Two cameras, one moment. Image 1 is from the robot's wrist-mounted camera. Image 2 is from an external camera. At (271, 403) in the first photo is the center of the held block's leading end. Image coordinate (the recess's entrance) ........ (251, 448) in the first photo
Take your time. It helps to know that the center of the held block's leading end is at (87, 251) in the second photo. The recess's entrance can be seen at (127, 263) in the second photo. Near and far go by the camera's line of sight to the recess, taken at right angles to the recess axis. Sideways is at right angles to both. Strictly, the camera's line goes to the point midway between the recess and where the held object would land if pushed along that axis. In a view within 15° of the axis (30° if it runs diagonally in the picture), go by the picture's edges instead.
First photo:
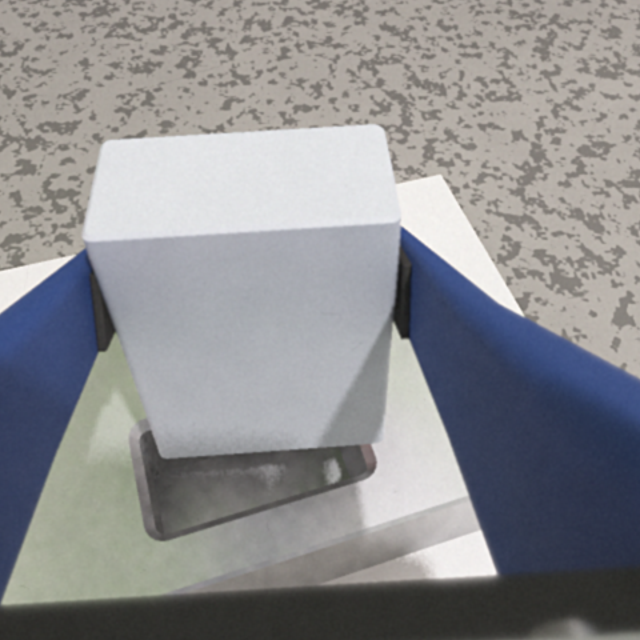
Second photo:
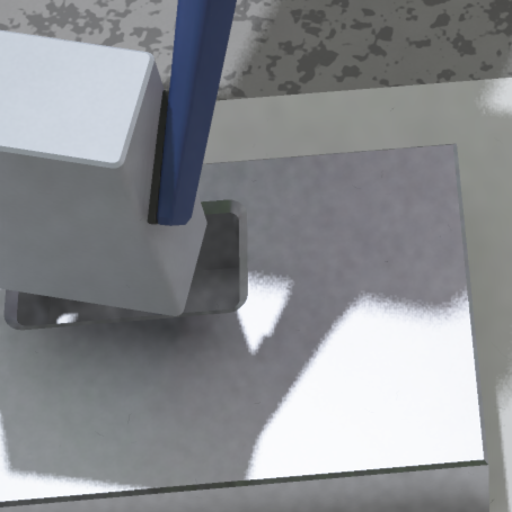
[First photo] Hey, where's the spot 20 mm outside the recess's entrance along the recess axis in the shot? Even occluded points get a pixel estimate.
(247, 404)
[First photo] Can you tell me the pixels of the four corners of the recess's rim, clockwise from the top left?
(136, 429), (334, 375), (370, 468), (155, 534)
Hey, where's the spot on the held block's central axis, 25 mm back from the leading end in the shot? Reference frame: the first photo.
(261, 329)
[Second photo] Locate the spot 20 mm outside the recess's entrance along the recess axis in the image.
(105, 211)
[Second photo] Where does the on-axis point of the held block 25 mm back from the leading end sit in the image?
(58, 192)
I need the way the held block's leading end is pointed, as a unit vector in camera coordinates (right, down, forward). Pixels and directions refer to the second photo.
[-0.02, 0.42, 0.91]
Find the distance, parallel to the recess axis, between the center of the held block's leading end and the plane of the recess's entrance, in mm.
11.2 mm
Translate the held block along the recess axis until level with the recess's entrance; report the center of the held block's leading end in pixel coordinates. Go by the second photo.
(100, 279)
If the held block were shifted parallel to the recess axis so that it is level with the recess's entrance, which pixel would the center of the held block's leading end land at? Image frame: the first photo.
(272, 428)
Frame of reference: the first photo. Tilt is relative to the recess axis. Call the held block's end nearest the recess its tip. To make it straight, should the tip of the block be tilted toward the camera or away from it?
The tip should be tilted 5° away from the camera.
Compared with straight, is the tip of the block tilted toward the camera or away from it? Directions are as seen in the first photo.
The tip is tilted 5° toward the camera.
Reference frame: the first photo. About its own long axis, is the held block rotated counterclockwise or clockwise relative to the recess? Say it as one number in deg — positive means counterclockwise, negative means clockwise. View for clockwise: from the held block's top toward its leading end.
-14
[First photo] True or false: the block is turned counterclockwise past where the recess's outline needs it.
False
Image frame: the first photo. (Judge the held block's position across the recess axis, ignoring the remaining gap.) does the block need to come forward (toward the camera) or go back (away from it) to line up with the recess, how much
forward, 4.3 mm
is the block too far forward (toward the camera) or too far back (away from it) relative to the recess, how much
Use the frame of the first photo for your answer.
too far back, 4.3 mm
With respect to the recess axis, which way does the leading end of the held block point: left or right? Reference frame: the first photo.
right
